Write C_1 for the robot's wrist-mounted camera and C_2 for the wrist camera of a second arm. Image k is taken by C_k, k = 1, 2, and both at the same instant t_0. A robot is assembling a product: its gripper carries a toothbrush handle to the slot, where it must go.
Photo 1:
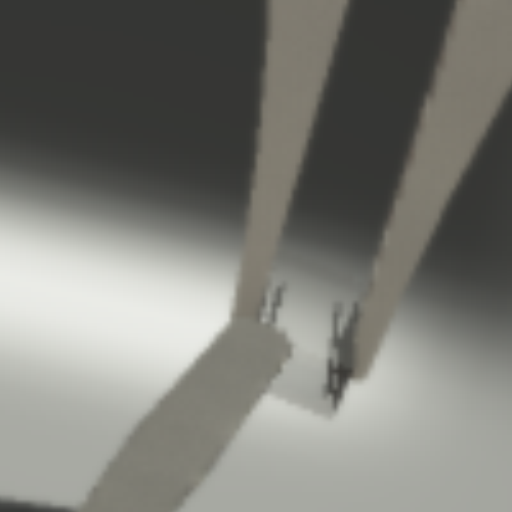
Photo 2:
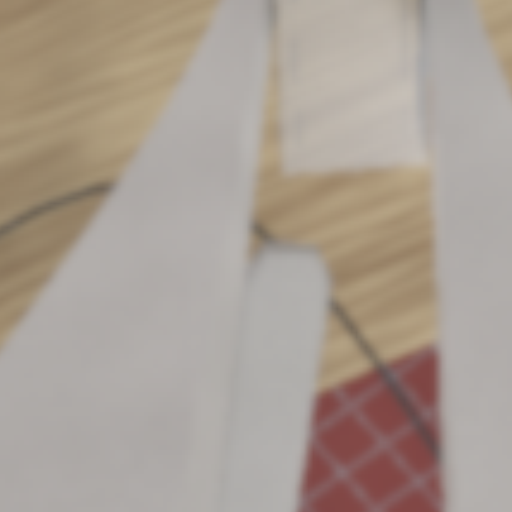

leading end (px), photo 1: x=265, y=330
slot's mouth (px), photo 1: x=295, y=376
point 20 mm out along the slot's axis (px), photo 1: x=287, y=428
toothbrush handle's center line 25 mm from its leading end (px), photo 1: x=227, y=379
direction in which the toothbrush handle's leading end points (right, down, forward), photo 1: [0.32, -0.39, 0.86]
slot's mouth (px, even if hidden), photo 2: x=351, y=144
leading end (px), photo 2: x=290, y=248
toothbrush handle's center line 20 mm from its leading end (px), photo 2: x=269, y=395
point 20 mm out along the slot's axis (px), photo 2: x=352, y=292
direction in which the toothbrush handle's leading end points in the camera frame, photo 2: [0.14, -0.86, -0.50]
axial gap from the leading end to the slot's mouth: 7.0 mm
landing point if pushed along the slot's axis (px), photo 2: x=287, y=192
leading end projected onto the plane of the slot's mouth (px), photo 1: x=269, y=314
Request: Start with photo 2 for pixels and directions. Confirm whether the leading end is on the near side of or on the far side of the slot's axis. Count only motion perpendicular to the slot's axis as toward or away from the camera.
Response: near side
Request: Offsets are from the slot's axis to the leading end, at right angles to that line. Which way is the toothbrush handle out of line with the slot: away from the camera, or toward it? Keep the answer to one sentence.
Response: It is out of line toward the camera.
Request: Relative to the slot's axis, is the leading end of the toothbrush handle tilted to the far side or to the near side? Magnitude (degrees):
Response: 2° to the far side
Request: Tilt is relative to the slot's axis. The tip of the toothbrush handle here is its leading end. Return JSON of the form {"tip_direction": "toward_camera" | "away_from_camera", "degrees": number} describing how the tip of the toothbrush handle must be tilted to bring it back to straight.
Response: {"tip_direction": "toward_camera", "degrees": 2}
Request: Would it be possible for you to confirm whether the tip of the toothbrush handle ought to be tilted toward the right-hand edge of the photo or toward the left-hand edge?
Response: It ought to be tilted toward the left-hand edge.
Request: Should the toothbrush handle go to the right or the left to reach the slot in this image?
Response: The right
